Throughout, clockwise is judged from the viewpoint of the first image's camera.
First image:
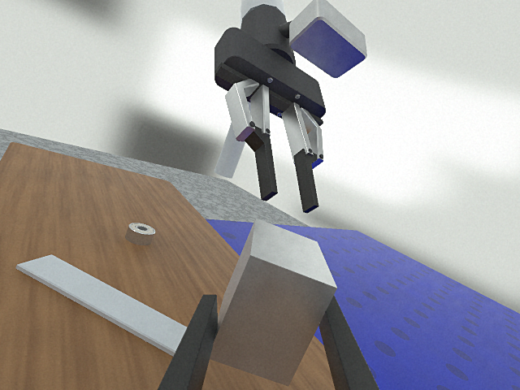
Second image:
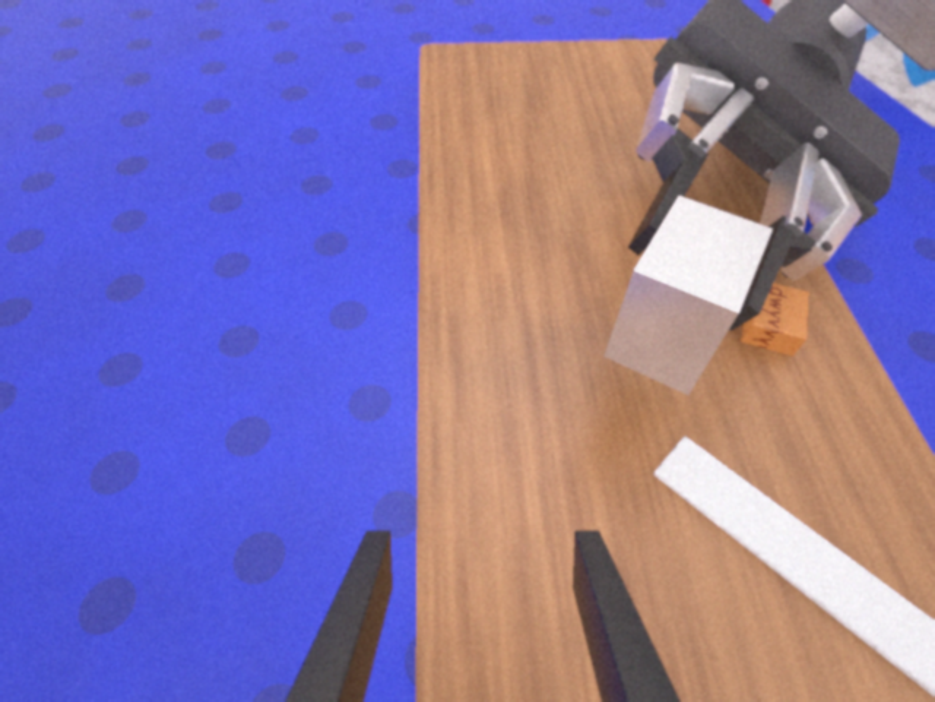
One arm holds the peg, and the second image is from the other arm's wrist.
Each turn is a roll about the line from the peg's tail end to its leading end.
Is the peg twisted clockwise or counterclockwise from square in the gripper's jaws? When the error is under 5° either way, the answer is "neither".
Clockwise
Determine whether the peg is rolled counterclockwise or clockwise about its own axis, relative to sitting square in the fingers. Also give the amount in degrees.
Clockwise, 22°
